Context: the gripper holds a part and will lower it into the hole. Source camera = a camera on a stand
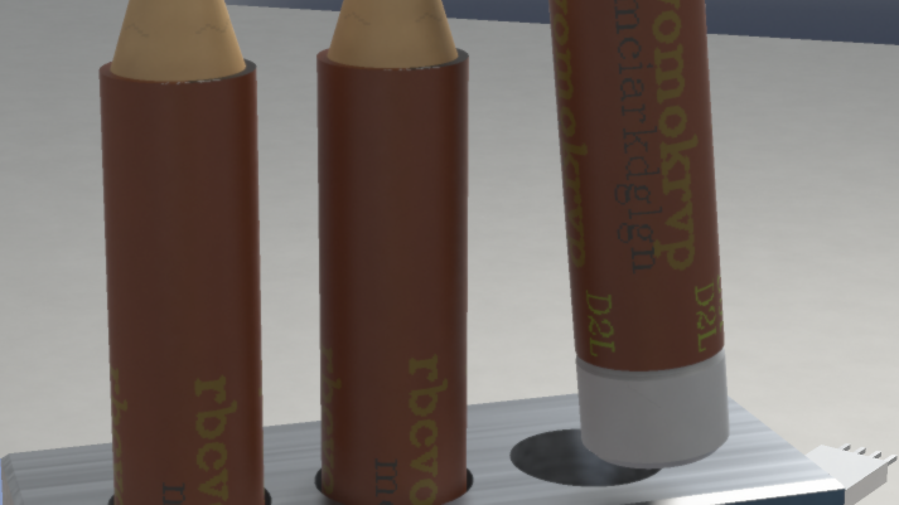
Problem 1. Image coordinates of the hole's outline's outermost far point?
(589, 429)
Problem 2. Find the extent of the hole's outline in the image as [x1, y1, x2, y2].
[509, 428, 665, 486]
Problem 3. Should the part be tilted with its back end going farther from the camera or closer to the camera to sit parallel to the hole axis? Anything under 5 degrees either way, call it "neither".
neither
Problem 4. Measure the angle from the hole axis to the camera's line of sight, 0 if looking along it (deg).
68.3
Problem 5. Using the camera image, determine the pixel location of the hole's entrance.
(587, 456)
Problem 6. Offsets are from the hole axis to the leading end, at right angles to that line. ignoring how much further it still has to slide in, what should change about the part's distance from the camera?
make it farther
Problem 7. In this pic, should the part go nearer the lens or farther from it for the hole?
Farther
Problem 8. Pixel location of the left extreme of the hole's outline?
(509, 453)
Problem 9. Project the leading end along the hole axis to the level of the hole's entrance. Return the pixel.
(654, 486)
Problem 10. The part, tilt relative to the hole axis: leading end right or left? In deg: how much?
5.0 degrees right
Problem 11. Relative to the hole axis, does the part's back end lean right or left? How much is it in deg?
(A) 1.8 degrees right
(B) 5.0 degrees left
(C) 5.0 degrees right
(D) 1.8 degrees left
B
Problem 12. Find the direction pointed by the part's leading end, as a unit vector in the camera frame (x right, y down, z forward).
[0.09, 0.97, 0.23]
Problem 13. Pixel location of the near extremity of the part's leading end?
(656, 468)
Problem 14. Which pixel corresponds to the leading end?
(656, 443)
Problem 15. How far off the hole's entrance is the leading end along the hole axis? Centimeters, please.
0.46 cm
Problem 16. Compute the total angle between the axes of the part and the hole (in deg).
5.1
